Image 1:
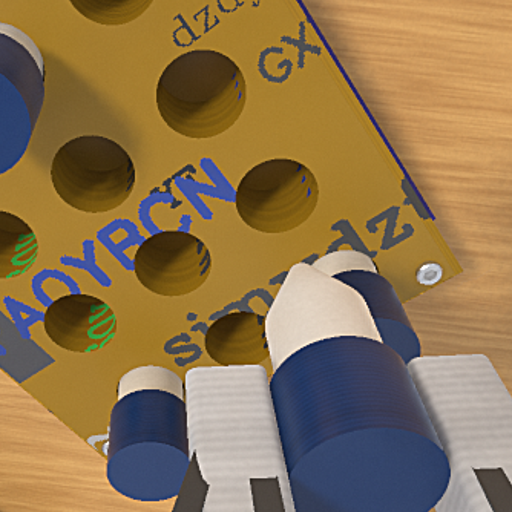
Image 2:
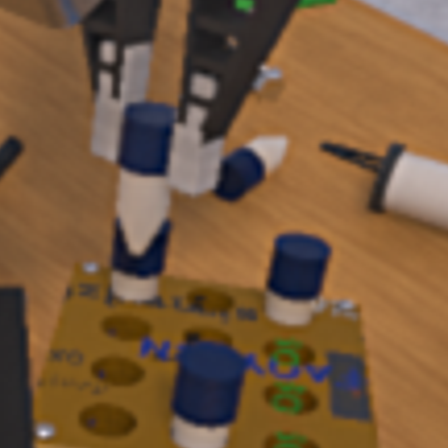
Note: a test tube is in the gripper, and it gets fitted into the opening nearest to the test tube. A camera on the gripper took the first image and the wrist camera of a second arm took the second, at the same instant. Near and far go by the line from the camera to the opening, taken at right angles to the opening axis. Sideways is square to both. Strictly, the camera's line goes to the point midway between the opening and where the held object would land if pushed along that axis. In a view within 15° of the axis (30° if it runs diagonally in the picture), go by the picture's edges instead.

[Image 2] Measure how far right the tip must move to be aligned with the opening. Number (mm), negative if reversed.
0.1
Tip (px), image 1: (300, 272)
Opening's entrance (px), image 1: (276, 197)
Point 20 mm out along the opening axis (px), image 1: (294, 255)
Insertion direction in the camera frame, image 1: [0.01, -0.58, 0.82]
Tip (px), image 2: (136, 250)
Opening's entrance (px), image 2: (126, 327)
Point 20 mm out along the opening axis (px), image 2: (134, 267)
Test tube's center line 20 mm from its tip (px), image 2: (145, 185)
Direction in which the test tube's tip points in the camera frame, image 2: [-0.08, 0.85, 0.52]
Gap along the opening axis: 25.2 mm
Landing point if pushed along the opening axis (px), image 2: (125, 327)
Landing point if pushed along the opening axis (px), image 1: (277, 196)
